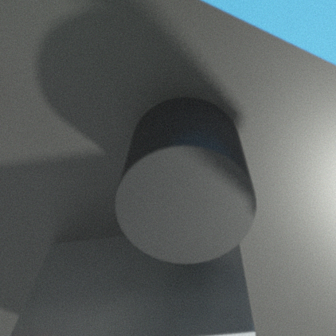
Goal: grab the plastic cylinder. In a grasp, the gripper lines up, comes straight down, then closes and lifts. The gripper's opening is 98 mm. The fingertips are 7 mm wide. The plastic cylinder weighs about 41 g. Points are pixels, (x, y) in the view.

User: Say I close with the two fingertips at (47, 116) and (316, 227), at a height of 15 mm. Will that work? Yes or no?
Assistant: Yes
